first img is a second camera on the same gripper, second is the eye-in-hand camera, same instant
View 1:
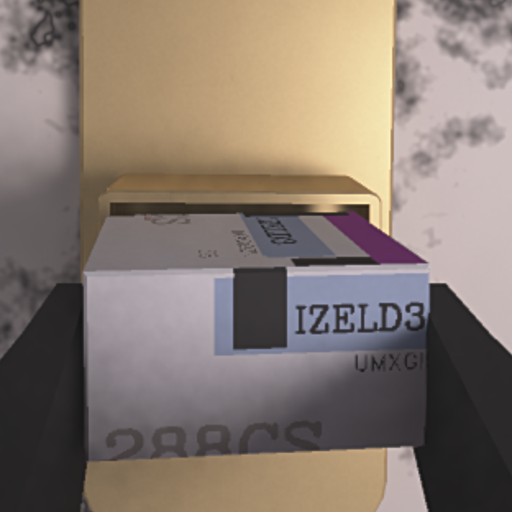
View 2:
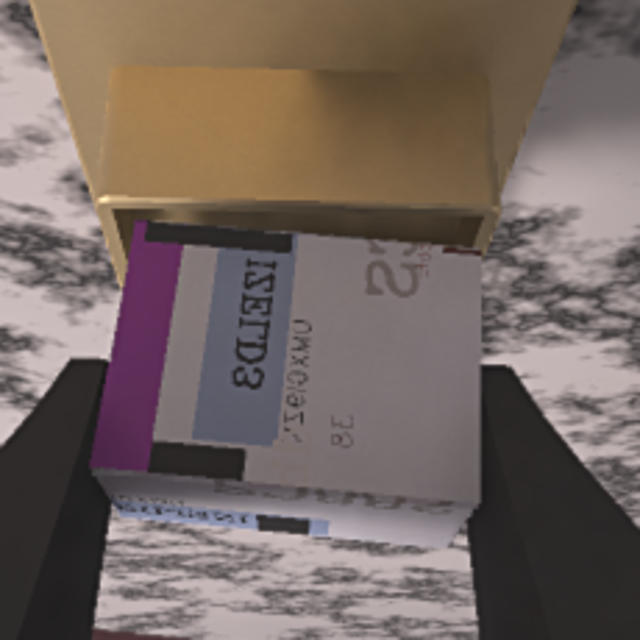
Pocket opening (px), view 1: (239, 277)
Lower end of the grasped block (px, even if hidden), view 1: (232, 279)
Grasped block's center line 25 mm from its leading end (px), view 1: (256, 350)
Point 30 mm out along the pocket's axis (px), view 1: (251, 364)
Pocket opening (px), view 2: (296, 258)
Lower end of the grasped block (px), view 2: (306, 272)
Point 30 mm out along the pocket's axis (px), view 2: (292, 515)
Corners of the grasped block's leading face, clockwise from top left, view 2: (140, 219), (476, 248), (450, 318), (159, 292)
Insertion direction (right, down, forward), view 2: [0.01, -0.88, 0.47]
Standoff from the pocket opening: 2 mm
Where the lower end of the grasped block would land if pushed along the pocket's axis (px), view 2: (306, 259)
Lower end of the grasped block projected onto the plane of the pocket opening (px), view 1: (231, 276)
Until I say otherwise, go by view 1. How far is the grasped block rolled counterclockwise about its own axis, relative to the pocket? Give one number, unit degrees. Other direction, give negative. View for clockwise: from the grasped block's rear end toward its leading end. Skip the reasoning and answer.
0
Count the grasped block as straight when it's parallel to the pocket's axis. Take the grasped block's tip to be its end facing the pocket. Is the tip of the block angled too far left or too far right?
Too far left
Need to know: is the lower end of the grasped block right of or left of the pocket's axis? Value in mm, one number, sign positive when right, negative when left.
-1
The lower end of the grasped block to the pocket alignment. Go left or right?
Right
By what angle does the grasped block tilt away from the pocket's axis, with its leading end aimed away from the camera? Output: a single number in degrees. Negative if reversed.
-1
